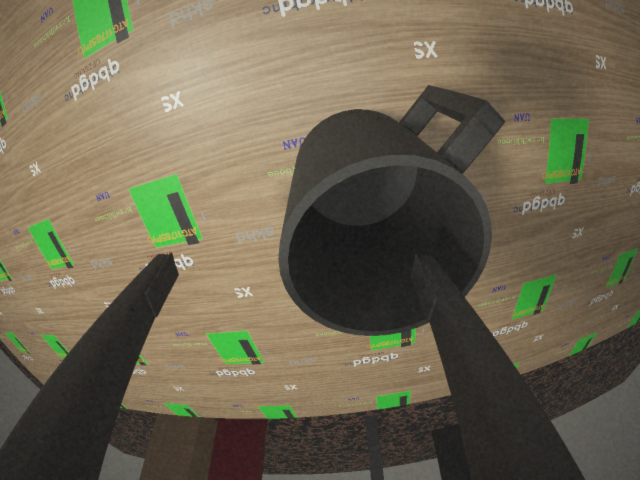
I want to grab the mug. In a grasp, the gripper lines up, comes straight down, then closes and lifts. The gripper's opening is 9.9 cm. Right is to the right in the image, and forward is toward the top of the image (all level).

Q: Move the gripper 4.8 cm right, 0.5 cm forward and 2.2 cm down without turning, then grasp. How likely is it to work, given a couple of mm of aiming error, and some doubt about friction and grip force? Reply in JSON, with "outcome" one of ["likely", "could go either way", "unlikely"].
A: {"outcome": "could go either way"}
